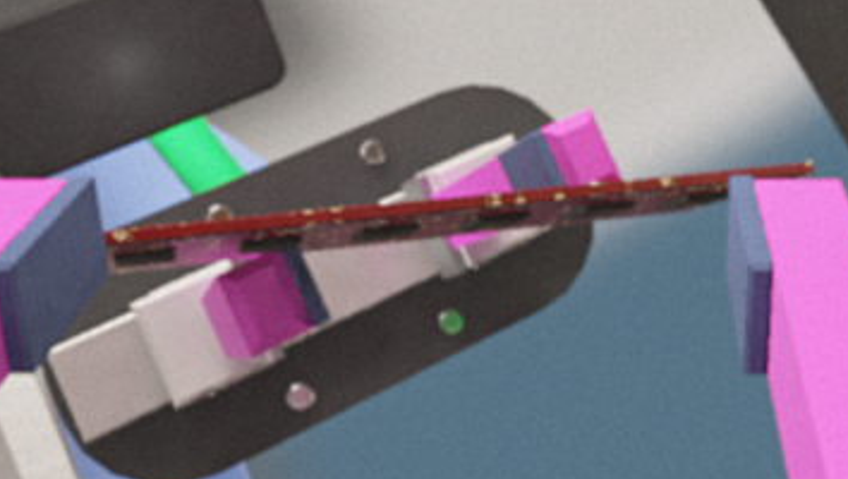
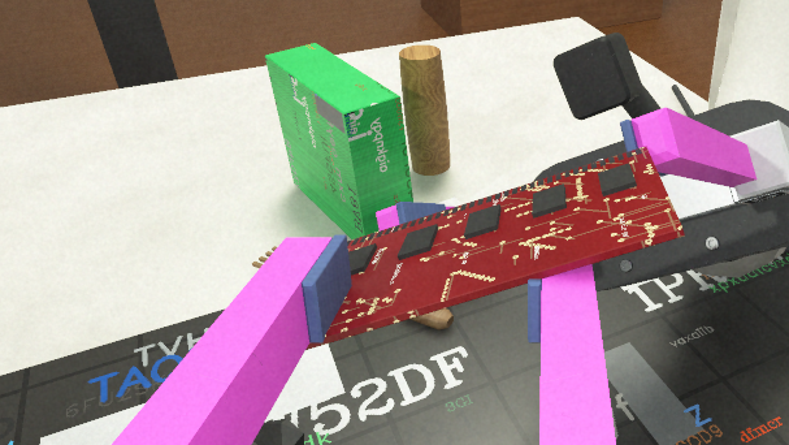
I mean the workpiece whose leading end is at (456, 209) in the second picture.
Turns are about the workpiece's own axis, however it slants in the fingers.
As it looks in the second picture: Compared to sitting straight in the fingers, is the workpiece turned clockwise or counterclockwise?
Counterclockwise
